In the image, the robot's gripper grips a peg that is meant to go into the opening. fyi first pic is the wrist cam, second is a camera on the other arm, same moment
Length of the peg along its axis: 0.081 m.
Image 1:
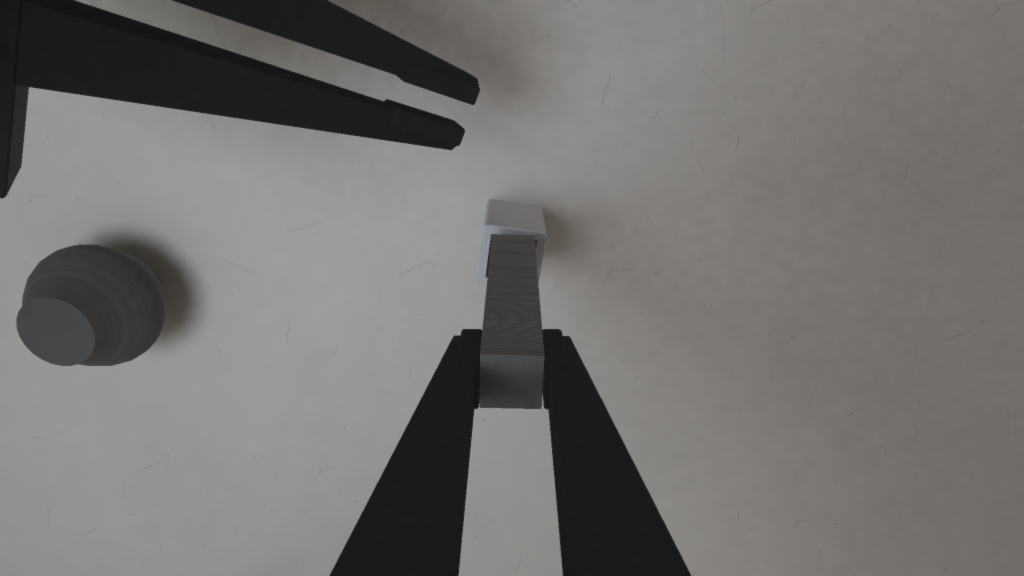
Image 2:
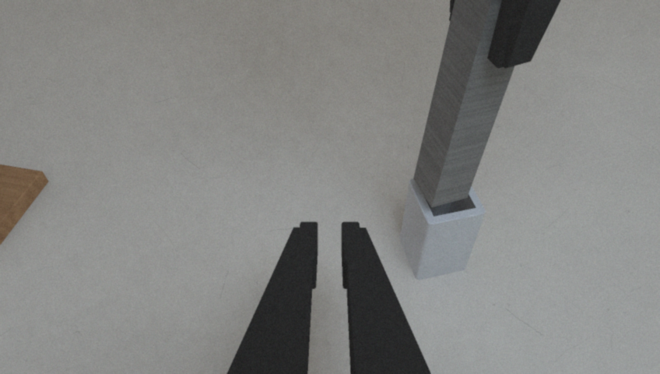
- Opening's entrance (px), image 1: (511, 258)
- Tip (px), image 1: (512, 254)
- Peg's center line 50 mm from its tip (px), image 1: (511, 320)
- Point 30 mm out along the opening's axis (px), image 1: (510, 289)
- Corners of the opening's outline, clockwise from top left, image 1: (491, 233), (537, 240), (530, 283), (485, 277)
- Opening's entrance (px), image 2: (446, 195)
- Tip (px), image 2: (439, 188)
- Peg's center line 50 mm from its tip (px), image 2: (472, 76)
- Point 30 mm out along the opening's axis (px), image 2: (460, 137)
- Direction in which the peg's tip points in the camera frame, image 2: [-0.04, 0.67, 0.74]
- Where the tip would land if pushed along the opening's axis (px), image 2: (437, 197)
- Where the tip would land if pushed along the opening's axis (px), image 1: (512, 249)
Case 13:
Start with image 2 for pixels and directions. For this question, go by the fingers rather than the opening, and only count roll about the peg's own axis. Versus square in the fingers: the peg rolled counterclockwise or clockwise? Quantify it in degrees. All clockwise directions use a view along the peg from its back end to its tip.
Clockwise, 1°
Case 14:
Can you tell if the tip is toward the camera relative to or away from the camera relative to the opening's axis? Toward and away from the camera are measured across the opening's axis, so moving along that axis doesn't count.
Toward
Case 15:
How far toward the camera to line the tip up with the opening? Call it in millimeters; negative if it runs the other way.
-1.8
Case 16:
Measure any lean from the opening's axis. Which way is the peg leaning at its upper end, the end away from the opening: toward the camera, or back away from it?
Back away from it
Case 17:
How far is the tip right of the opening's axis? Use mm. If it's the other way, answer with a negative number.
-3.0
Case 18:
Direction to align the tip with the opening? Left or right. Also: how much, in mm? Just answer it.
Right, 3.0 mm
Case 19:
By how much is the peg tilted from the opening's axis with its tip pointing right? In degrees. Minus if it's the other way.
-2
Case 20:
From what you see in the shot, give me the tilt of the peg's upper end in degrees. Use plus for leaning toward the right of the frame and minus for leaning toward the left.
2°
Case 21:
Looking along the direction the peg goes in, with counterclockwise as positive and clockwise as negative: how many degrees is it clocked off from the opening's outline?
7°
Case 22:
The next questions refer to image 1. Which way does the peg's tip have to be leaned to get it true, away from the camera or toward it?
Away
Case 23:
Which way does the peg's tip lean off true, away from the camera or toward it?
Toward
